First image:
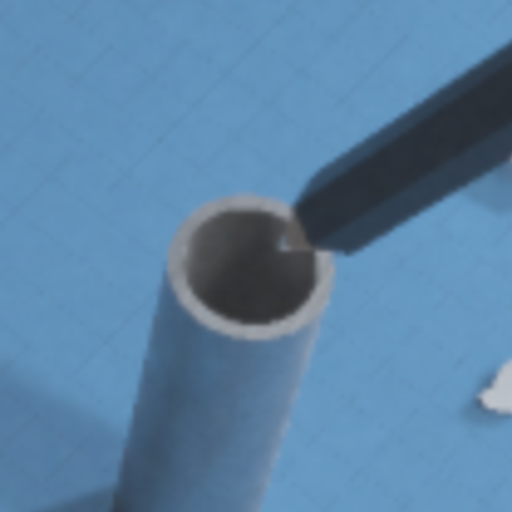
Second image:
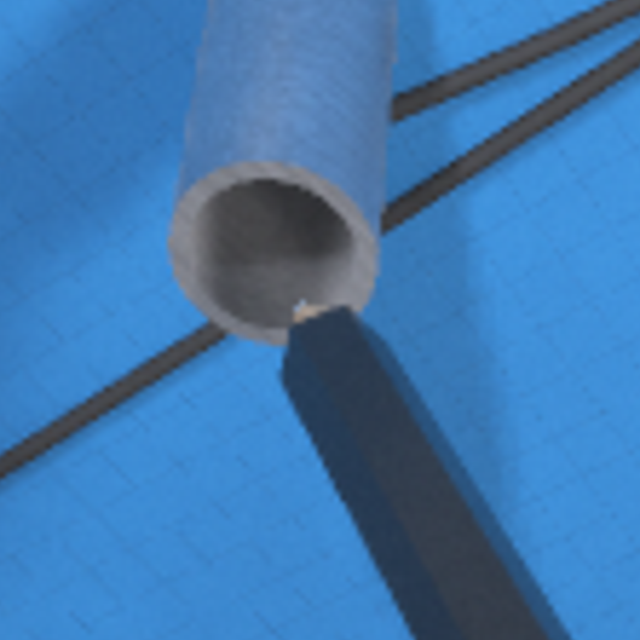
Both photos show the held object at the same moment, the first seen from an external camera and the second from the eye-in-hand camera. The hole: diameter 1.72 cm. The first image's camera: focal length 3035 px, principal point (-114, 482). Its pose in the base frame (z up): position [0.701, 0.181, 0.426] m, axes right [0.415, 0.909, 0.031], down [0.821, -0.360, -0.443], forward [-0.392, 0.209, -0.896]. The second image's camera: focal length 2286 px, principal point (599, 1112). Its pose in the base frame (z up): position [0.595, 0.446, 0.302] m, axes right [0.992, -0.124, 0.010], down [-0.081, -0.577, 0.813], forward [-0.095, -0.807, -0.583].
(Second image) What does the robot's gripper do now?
Swing the held object's back end 14.0° to the left and 16.7° away from the viewer, pivoting on its leading end. Move the held object 3.5 mm to the left. Then slide it straight in.
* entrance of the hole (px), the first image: (250, 266)
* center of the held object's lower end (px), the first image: (282, 246)
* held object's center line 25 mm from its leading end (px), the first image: (379, 184)
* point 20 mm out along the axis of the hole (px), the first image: (273, 182)
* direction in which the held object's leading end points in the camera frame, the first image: [-0.33, 0.22, 0.92]
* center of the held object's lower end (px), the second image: (303, 309)
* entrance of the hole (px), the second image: (273, 256)
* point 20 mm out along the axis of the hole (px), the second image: (258, 379)
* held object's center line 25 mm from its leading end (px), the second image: (361, 410)
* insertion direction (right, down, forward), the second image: [-0.01, -0.81, 0.58]
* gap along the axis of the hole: 10.6 mm
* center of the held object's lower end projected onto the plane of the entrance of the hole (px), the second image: (310, 245)
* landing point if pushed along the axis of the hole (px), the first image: (270, 289)
